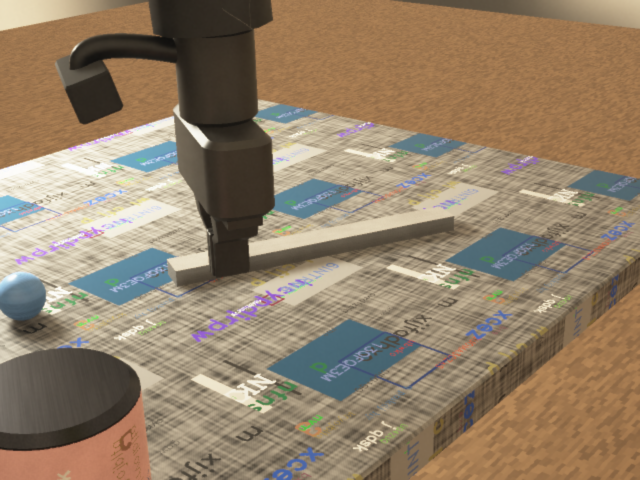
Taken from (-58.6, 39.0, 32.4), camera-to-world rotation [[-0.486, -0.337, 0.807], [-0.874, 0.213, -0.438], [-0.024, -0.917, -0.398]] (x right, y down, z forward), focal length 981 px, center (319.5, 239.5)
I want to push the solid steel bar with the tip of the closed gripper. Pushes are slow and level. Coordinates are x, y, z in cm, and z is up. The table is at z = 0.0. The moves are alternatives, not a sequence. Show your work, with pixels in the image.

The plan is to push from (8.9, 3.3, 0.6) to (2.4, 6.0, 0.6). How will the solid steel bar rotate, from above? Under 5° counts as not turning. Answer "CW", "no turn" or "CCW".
Center of mass: (316, 244)
Path: (310, 225) to (318, 259)
Looking along the push, its line passes 0.2 cm right of the center of mass.
That leaves almost no lever to turn it.
Answer: no turn

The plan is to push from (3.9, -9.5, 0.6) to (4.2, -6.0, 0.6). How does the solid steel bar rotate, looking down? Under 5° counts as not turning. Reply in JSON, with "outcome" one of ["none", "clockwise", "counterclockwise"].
Center of mass: (316, 244)
Path: (468, 213) to (433, 220)
The line of the push goes through the center of mass.
That leaves almost no lever to turn it.
Answer: {"outcome": "none"}
